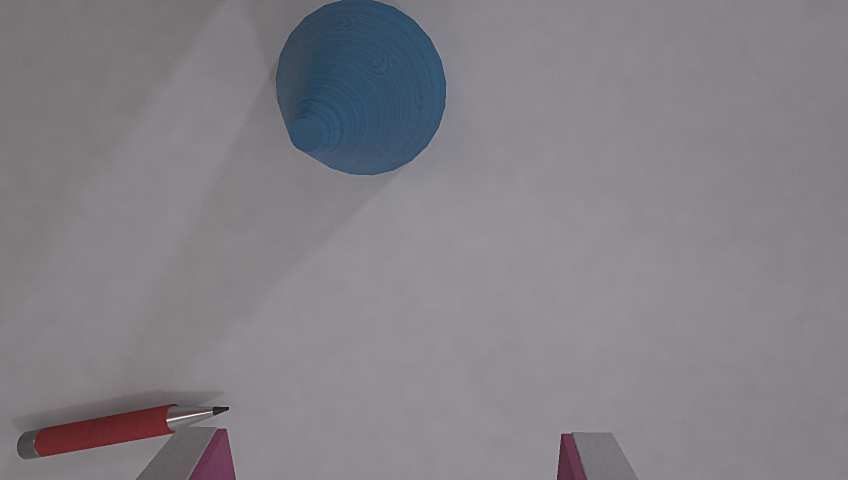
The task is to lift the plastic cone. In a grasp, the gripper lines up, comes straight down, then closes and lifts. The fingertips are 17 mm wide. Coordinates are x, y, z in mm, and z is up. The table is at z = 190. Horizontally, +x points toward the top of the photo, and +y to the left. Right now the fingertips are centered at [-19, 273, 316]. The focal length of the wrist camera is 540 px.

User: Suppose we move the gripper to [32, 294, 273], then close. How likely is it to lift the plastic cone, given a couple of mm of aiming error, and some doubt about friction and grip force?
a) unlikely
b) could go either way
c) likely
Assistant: c

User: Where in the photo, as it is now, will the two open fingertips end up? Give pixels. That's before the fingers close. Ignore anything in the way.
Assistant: [182, 152] and [449, 151]

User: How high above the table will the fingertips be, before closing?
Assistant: 83 mm
